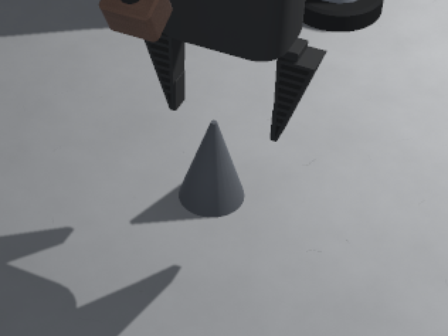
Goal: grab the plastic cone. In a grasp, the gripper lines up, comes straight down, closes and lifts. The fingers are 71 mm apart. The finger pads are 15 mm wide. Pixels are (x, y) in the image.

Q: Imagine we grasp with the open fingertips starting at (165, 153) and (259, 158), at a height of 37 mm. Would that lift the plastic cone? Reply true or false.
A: true
